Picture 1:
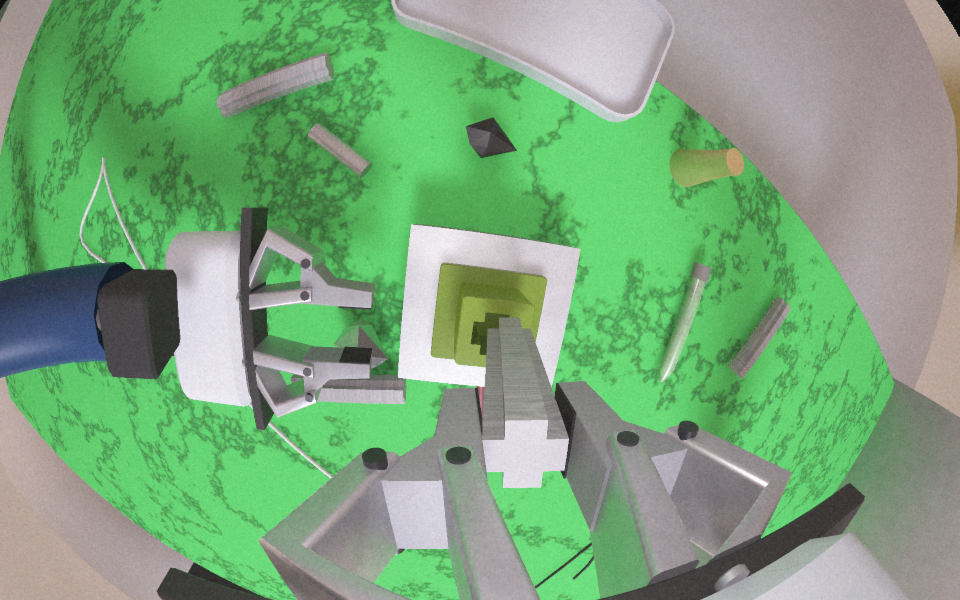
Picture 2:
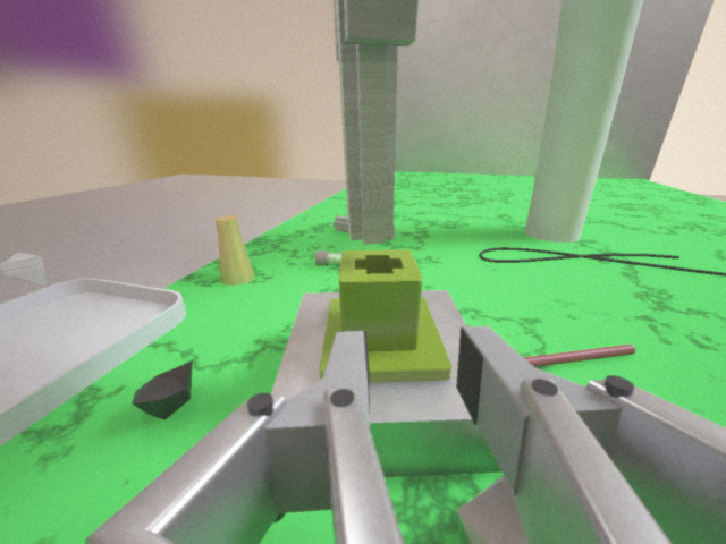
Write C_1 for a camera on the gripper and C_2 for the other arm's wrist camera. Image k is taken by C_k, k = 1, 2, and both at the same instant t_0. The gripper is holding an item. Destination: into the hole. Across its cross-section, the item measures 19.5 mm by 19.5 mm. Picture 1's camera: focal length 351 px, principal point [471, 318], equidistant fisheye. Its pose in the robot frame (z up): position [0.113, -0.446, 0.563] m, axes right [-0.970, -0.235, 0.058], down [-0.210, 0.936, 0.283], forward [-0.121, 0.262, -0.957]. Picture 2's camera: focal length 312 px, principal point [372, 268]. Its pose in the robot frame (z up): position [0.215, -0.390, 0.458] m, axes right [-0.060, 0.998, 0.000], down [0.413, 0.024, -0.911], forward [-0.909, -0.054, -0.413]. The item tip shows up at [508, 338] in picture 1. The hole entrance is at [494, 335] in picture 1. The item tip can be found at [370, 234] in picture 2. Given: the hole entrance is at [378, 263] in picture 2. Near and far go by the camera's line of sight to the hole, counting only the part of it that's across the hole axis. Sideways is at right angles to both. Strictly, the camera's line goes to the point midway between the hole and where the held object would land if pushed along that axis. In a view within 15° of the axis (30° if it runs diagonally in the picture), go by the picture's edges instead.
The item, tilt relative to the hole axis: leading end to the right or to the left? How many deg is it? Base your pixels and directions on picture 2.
right, 0.7°

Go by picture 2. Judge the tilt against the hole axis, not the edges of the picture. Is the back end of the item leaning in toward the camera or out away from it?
toward

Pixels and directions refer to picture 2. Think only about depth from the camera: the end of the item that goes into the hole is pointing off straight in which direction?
Away from the camera

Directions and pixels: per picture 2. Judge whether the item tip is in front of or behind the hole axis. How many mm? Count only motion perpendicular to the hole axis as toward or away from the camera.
behind, 5 mm

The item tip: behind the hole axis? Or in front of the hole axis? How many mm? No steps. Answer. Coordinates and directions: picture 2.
behind, 5 mm

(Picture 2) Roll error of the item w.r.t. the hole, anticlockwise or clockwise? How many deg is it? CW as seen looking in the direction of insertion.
anticlockwise, 8.6°

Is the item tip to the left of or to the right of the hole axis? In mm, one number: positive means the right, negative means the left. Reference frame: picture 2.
-4

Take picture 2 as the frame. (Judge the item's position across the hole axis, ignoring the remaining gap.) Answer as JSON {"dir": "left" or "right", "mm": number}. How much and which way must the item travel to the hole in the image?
{"dir": "right", "mm": 4}
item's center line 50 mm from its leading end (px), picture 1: [515, 384]
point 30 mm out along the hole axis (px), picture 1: [502, 358]
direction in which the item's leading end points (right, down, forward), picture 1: [0.06, -0.25, 0.97]
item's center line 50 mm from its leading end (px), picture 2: [368, 116]
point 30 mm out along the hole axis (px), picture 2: [379, 200]
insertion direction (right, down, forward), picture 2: [0.00, 0.91, 0.41]
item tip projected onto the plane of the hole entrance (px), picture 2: [370, 259]
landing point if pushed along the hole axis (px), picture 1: [504, 329]

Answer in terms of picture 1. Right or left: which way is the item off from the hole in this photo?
It's off to the right.

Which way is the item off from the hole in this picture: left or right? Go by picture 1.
right
